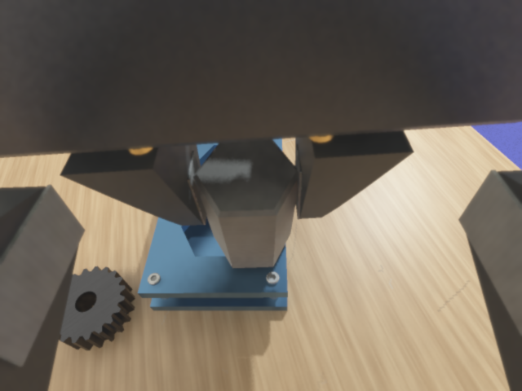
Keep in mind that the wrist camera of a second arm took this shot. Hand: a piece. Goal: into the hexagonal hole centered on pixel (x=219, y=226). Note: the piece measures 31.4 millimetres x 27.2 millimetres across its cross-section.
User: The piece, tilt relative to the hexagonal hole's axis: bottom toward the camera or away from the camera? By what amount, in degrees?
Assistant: Away, 9°

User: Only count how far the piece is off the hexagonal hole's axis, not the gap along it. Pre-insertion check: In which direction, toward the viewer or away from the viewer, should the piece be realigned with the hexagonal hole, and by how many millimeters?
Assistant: Away from the viewer, 11.3 mm

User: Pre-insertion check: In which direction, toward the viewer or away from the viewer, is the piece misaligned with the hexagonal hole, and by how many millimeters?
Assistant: Toward the viewer, 11.3 mm

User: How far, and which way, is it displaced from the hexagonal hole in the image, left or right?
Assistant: 12.7 mm right

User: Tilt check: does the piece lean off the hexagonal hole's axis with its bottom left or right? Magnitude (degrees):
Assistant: Left, 1°

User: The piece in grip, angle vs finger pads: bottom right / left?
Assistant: Left

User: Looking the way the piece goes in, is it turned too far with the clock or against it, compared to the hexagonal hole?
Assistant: Against it

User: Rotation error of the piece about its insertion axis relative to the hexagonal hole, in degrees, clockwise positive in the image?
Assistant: -3
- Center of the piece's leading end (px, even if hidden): [252, 236]
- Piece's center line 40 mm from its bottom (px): [247, 183]
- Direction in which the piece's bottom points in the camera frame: [0.02, 0.51, 0.86]
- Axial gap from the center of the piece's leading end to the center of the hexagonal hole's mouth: 3.4 mm
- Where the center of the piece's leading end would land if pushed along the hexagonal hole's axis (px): [253, 240]
